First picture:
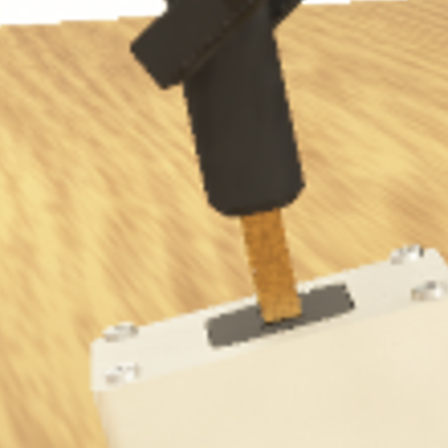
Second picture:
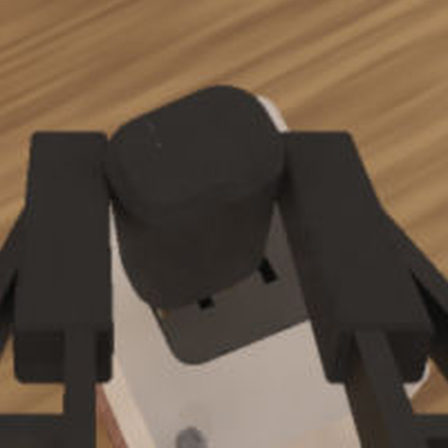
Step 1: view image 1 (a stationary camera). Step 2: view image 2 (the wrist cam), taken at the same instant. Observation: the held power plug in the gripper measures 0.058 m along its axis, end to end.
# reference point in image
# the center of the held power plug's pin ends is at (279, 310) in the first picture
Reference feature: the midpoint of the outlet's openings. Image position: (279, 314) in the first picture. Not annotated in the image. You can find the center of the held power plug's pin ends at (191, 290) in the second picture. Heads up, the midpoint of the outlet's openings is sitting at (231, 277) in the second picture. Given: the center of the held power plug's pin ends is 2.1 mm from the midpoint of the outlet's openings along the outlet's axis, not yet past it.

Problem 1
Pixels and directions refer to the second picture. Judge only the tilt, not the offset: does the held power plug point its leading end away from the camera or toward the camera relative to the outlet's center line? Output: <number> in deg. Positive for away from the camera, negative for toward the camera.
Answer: +5

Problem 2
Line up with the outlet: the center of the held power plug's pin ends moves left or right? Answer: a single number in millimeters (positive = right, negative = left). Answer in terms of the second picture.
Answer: +6.6

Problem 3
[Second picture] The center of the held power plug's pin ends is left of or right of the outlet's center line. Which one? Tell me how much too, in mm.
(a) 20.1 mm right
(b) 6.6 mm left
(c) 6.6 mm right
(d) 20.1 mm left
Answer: b

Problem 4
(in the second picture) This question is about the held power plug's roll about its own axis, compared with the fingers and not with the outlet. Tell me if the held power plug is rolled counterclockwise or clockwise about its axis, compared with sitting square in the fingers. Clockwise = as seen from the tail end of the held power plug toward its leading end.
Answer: Counterclockwise

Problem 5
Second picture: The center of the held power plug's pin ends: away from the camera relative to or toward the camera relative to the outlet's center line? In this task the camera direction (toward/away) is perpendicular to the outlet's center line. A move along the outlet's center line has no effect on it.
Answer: Toward

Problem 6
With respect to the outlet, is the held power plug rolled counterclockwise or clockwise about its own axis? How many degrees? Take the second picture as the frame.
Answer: Counterclockwise, 1°

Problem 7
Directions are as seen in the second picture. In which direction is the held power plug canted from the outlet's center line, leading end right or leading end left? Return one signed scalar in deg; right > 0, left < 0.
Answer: +2

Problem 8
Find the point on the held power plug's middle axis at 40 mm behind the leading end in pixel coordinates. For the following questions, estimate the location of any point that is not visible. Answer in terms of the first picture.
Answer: (229, 67)

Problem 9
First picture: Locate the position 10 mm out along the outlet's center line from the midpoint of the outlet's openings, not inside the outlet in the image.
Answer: (263, 256)

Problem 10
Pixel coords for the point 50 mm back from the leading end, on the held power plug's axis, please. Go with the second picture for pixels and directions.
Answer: (193, 172)

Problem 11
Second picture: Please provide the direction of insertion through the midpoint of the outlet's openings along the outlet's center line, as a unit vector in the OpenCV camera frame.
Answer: [0.03, 0.50, 0.87]

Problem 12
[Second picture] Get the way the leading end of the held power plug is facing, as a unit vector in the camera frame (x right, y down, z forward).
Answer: [0.08, 0.43, 0.90]

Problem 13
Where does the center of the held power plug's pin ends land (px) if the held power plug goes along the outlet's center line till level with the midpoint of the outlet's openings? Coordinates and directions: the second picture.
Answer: (190, 294)

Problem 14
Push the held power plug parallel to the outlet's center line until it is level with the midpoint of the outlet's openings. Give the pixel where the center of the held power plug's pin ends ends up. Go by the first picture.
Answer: (282, 322)
